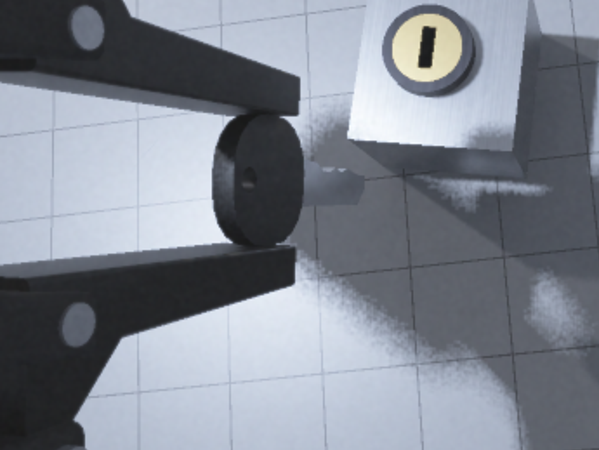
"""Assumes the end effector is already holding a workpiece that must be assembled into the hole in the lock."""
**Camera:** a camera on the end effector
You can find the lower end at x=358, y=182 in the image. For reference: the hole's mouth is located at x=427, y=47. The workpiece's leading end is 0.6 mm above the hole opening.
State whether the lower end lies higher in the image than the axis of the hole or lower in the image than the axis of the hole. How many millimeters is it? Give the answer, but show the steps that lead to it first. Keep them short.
Lower end at x=358, y=182, hole at x=427, y=47
Gap along the axis ≈ 0.6 mm
Pushed straight in, it lands at x=359, y=182
Its miss has a component of 133.9 px toward the bottom of the picture
Scale that way ≈ 4.7 px/mm
Offset = 133.9 / 4.7 = 28.5 mm
So: 28.5 mm lower
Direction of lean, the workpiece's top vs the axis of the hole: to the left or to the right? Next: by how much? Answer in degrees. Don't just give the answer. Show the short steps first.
Lower end at x=358, y=182
30 mm back along its center line: x=280, y=180
If it were straight, that would be at x=305, y=148
The difference has a component of 25.1 px to the left
At about 5.76 px/mm, that's 25.1 / 5.76 = 4.4 mm
Its top leans asin(4.4 / 30) = 8° that way, so its lower end points to the right
So: 8° left
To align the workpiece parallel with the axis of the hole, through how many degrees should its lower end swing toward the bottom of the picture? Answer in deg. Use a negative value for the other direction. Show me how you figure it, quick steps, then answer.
Lower end at x=358, y=182
30 mm back along its center line: x=280, y=180
If it were straight, that would be at x=305, y=148
The difference has a component of 30.2 px toward the bottom of the picture
At about 5.82 px/mm, that's 30.2 / 5.82 = 5.2 mm
Its top leans asin(5.2 / 30) = 10° that way, so its lower end points toward the top of the picture
So: 10
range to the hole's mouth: 18.1 cm
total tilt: 13°
